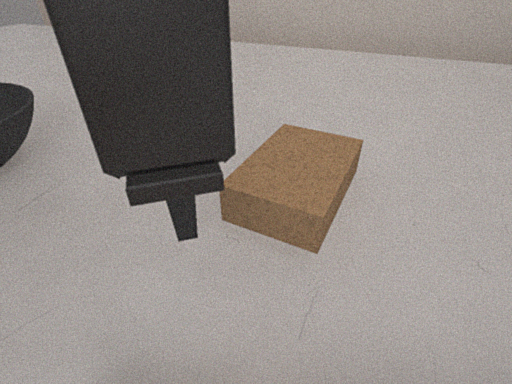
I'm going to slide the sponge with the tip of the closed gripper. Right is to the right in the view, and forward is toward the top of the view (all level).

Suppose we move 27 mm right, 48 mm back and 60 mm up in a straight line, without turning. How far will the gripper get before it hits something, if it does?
All the way
